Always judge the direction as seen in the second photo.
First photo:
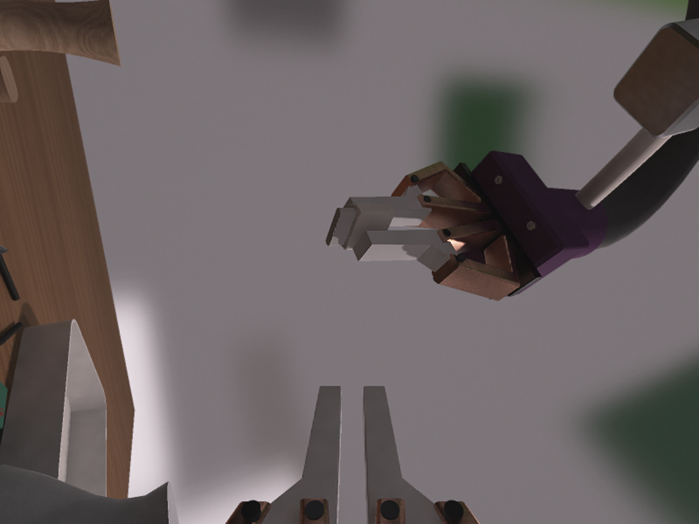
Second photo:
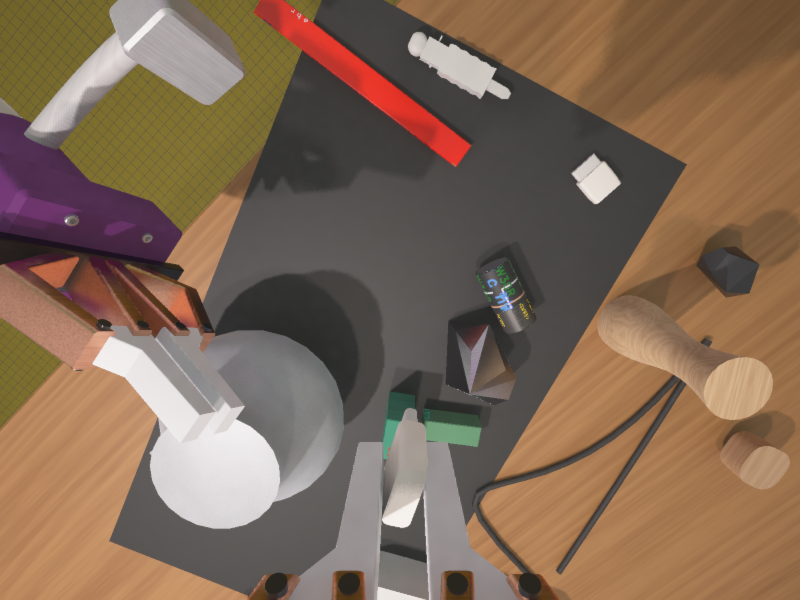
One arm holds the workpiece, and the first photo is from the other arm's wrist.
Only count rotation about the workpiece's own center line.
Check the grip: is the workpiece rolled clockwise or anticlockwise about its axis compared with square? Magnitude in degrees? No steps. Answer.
clockwise, 15°
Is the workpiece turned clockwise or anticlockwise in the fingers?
clockwise
